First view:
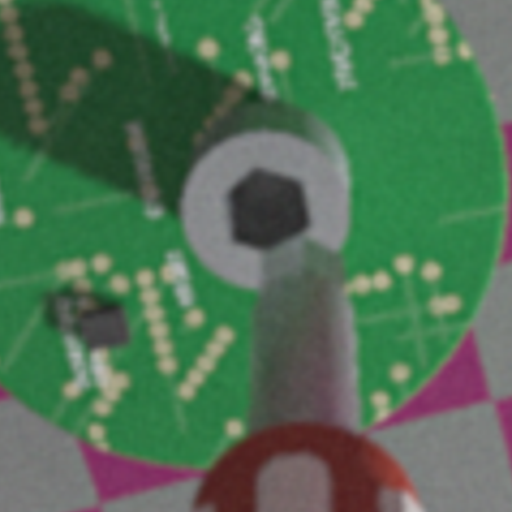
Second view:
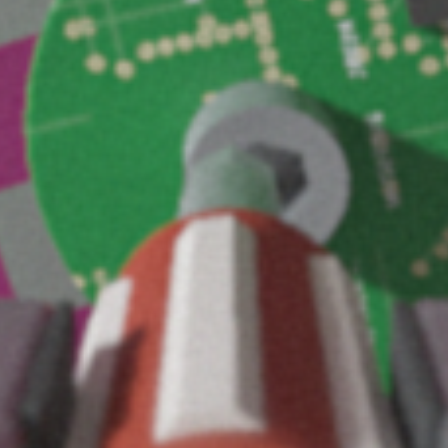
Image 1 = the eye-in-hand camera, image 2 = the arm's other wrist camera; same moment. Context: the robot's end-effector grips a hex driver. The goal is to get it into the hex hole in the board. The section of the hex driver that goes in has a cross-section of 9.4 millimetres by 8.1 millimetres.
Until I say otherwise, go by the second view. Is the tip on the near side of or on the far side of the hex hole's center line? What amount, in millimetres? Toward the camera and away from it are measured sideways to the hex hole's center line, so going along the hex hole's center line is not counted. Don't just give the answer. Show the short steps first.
The second view: tip at (231, 190), hex hole at (265, 185)
The first view: tip at (301, 275), hex hole at (266, 211)
Let g be the gap along the axis, d the offset away from the second view's camera, and s the offset to the right in the second view
s ≈ -3.5 mm
In the second view it looks 0.1 mm out along the axis: 0.27 g + 0.96 d + 0.03 s = 0.1
In the first view it looks 6.0 mm out along the axis: 0.31 g - 0.95 d + 0.11 s = 6.0
Solving: g = 11.4 mm, d = -3.0 mm
So: Near side, 3.0 mm
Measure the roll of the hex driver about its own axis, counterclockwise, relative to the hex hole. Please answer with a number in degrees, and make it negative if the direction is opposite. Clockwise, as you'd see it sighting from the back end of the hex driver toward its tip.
-13
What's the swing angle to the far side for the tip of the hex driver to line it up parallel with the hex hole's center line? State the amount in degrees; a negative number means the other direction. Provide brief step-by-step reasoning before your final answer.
If it were straight, the hex driver would be seen about 16° from end-on
It's seen about 12° from end-on
Its back end leans 16 - 12 = 4° to the near side, so its tip points to the far side
So: -4
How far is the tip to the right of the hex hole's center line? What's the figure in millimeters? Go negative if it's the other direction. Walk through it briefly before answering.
Tip at (231, 190), hex hole at (265, 185)
Gap along the axis ≈ 11.6 mm
Pushed straight in, it lands at (229, 159)
Its miss has a component of 34.0 px left
Scale that way ≈ 9.7 px/mm
Offset = 34.0 / 9.7 = 3.5 mm
So: -3.5
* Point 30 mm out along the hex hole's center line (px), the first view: (259, 314)
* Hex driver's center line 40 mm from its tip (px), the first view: (304, 475)
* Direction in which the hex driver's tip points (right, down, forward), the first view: [0.00, -0.58, 0.82]
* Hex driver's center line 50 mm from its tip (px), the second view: (231, 337)
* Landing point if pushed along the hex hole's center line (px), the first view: (301, 237)
